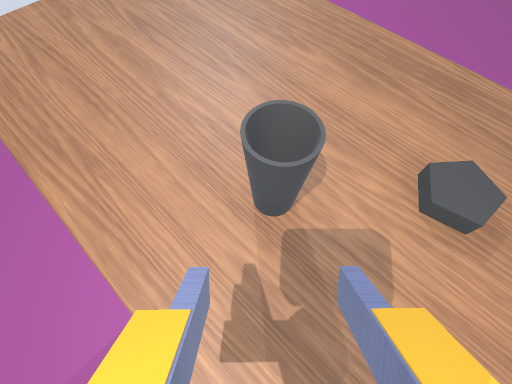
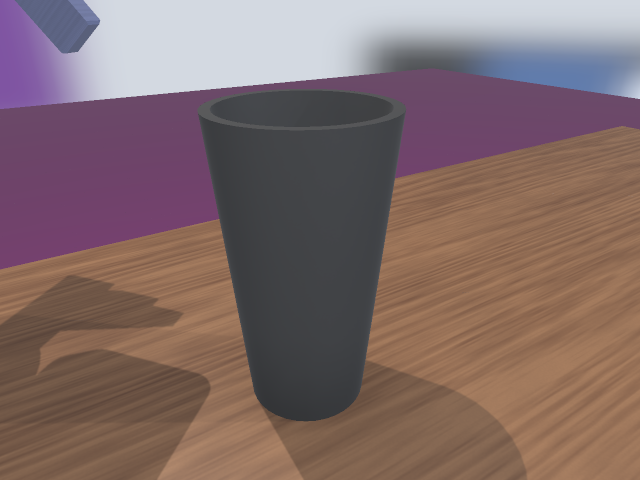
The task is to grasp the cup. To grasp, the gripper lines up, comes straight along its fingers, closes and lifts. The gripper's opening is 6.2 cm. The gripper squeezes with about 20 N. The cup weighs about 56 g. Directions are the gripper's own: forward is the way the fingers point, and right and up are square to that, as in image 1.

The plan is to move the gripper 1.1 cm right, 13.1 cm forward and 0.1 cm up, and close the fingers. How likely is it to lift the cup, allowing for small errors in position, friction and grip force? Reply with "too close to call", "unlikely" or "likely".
unlikely

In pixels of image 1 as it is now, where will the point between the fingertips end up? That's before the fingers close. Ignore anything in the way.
(274, 209)

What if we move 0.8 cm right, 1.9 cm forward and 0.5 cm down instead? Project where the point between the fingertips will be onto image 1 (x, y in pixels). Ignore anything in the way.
(286, 274)

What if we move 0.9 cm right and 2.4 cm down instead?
(291, 326)
